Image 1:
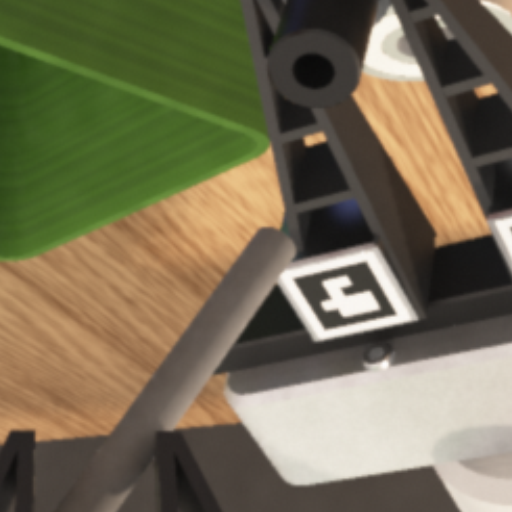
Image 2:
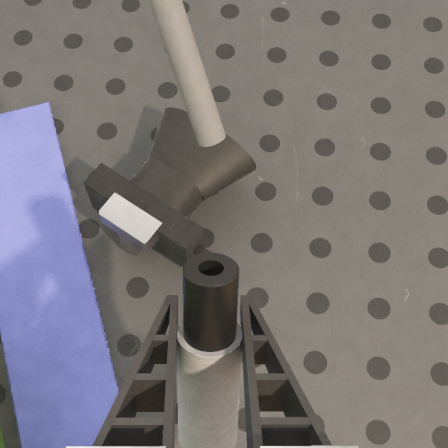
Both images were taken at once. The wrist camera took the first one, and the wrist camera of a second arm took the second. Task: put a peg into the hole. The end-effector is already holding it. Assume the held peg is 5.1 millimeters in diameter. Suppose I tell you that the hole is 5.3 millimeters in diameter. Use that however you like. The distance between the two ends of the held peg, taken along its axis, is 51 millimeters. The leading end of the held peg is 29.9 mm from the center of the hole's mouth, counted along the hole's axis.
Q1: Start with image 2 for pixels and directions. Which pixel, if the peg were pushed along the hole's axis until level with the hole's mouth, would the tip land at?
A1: (209, 274)
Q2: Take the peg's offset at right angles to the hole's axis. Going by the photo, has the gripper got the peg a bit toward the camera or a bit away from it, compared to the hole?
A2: A bit toward the camera, 2 mm.
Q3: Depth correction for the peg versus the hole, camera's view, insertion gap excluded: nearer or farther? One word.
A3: farther
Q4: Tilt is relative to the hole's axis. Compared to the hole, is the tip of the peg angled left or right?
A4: Right.
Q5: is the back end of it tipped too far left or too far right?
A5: left
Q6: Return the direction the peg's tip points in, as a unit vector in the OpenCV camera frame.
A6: [0.30, 0.78, 0.54]
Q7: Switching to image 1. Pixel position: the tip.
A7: (275, 243)
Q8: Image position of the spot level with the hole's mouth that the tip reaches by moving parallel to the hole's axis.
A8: (318, 86)
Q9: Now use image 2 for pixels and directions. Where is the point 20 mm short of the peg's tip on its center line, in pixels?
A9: (174, 29)
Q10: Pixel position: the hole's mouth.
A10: (211, 267)
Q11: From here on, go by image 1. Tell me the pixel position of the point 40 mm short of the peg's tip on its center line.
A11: (87, 508)
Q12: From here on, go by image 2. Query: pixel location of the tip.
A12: (212, 139)
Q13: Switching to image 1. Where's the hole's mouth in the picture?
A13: (313, 71)
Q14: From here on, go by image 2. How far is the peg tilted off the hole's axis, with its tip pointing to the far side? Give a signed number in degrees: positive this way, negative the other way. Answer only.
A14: -2
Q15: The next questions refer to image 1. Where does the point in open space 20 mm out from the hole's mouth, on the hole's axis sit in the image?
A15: (285, 172)
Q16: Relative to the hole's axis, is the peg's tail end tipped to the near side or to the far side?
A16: far side
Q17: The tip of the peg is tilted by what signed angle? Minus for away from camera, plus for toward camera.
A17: +9°
